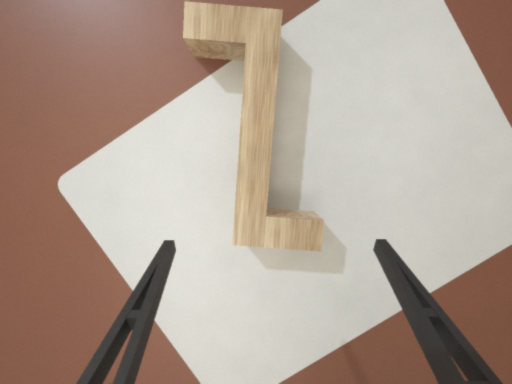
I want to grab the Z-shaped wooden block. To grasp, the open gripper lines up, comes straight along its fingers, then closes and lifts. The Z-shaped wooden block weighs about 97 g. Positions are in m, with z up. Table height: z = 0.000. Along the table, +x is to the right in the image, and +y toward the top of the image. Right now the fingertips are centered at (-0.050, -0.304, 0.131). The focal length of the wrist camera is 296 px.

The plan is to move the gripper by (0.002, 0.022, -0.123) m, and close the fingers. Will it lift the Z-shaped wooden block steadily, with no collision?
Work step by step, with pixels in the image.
Open fingertips: (221, 166) and (310, 166)
Their height above the table: 0.008 m
Way in: clear.
The fingers overlap it by 0.030 m from their tips.
Width at the pads: 0.021 m
Once gripped, the pads press on it head-on.
Weight: about 97 g
Center of mass: (256, 134)
The pads can hold that.
Answer: Yes

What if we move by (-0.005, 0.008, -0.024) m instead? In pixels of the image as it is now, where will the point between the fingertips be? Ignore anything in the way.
(258, 208)

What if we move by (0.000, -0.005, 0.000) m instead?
(275, 261)
